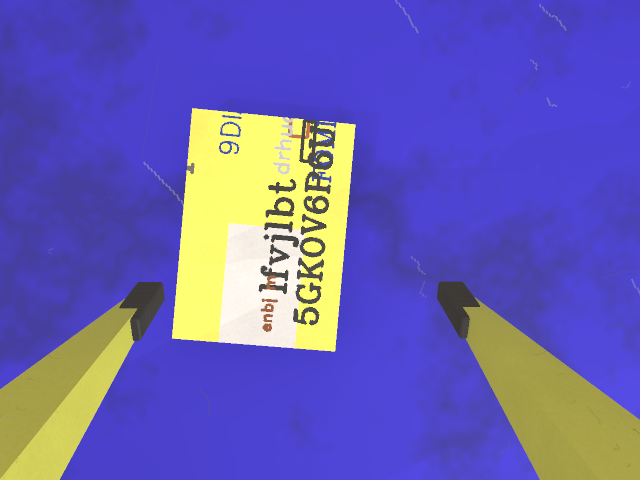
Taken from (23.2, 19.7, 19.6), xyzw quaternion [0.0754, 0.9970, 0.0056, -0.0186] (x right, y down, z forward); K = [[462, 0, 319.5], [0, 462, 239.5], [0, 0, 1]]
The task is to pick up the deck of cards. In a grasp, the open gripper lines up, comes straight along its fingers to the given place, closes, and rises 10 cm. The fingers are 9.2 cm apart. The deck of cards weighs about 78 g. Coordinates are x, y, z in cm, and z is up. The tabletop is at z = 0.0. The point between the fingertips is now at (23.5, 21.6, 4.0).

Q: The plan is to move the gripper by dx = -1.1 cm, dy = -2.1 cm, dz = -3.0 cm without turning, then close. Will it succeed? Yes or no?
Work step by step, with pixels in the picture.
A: Open fingertips: (206, 225) and (435, 226)
Their height above the table: 1.0 cm
Way in: a finger hits the deck of cards at (182, 241).
Answer: No
